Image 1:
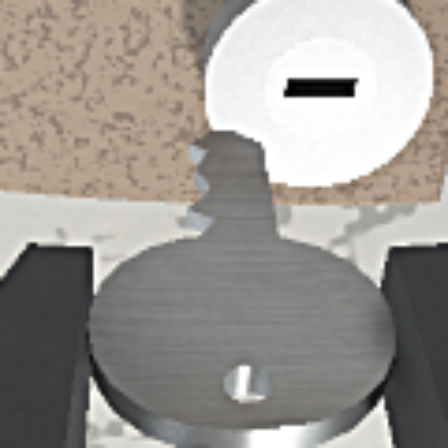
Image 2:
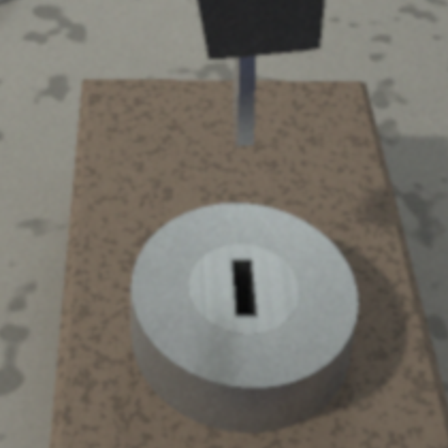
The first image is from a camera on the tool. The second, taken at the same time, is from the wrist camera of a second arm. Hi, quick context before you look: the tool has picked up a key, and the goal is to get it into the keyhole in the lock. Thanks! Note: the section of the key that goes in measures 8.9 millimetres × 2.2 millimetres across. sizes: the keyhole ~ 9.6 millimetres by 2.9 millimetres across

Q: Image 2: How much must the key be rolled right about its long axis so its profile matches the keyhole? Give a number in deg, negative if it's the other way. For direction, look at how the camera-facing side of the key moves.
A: -1

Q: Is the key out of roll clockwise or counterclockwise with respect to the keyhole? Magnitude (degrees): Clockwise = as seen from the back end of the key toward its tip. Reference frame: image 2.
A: counterclockwise, 1°

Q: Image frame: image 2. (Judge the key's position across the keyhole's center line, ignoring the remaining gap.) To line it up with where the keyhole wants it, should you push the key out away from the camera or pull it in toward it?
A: Pull in

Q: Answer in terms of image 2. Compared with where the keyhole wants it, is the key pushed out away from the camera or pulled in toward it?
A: Pushed out

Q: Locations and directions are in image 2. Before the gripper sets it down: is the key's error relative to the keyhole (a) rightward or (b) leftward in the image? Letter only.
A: b

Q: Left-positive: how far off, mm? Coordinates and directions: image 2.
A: 2 mm

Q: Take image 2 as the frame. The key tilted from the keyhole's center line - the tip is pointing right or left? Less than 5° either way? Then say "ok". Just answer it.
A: ok
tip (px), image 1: (222, 138)
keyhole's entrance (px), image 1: (320, 88)
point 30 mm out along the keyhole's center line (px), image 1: (362, 213)
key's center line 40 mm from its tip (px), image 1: (246, 386)
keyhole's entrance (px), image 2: (243, 287)
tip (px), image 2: (242, 139)
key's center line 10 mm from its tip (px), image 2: (243, 83)
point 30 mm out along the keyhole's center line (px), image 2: (256, 117)
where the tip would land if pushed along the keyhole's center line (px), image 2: (237, 211)
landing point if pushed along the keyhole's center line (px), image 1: (217, 86)

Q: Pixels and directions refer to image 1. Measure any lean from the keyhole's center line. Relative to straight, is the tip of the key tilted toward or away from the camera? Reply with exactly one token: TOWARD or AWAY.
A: TOWARD

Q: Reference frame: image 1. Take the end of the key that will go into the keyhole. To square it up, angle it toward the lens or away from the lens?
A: Away from the lens
